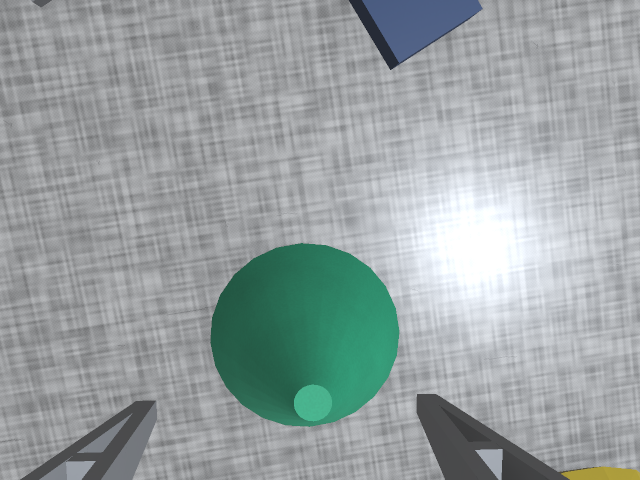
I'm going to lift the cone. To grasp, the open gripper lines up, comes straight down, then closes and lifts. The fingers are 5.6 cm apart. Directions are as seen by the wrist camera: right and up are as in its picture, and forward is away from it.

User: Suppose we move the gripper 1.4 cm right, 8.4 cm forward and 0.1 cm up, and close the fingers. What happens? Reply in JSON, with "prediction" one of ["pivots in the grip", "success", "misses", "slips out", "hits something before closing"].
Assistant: {"prediction": "slips out"}

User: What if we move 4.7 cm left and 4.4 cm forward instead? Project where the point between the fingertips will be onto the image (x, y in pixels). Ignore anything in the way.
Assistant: (132, 364)

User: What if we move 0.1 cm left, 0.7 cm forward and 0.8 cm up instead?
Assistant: (287, 361)

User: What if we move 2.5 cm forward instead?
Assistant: (293, 379)

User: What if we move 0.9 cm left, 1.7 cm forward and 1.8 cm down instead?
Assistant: (255, 459)
